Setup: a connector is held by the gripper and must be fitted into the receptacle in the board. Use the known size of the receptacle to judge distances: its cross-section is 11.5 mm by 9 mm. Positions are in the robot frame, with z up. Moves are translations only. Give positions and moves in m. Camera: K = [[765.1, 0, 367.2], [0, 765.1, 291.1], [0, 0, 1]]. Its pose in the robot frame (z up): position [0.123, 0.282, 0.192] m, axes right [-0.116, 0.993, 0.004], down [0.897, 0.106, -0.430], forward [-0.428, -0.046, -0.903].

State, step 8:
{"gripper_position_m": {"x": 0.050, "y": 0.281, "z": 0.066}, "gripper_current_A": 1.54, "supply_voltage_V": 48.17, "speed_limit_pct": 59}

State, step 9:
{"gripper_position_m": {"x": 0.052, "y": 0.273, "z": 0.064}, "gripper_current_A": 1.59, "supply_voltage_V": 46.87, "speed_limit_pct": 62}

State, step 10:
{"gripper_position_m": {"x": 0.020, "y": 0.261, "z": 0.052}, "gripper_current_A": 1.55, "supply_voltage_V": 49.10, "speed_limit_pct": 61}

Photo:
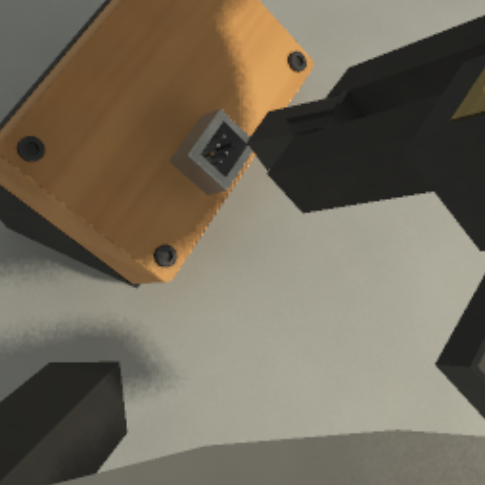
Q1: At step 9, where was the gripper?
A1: {"x": 0.052, "y": 0.273, "z": 0.064}
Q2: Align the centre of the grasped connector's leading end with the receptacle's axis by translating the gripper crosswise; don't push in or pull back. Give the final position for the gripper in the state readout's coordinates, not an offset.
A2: {"x": 0.018, "y": 0.262, "z": 0.052}
